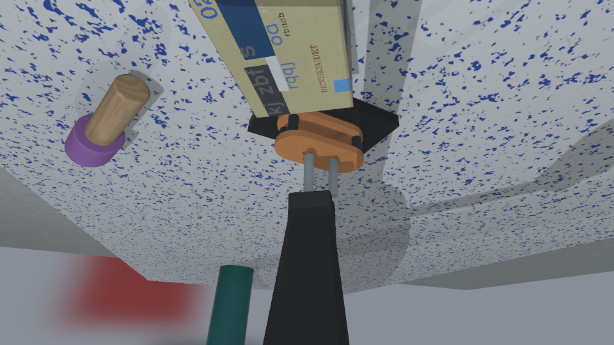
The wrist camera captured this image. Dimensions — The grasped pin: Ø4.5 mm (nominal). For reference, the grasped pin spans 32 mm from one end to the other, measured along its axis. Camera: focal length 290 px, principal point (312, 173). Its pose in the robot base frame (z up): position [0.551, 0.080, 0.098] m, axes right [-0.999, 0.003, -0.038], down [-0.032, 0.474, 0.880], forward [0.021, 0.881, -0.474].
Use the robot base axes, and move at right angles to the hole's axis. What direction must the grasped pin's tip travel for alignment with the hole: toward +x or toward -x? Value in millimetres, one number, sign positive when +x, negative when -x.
1
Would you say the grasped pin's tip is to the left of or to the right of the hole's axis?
right
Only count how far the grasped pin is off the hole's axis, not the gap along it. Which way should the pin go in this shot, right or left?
It should go left.
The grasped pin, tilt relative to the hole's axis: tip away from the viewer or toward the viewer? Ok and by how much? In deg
toward, 2 degrees
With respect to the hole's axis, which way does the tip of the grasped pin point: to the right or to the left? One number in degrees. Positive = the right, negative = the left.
-2
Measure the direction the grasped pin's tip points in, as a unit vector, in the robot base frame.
[0.04, -0.04, -1.00]
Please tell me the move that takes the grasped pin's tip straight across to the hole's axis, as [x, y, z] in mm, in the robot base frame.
[1.1, 6.0, 0.0]
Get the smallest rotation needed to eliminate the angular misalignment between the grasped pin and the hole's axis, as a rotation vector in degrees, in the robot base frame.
[2, 2, 0]
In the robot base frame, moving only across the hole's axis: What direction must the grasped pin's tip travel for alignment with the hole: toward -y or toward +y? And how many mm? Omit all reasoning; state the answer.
+y, 6 mm
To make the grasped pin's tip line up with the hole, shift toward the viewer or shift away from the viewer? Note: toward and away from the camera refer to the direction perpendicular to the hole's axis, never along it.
away
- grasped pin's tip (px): (308, 153)
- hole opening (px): (307, 153)
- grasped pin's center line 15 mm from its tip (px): (308, 183)
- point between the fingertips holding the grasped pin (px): (312, 199)
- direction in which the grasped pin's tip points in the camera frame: [0.00, -0.90, 0.44]
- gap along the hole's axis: 4 mm
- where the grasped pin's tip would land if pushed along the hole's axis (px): (309, 146)
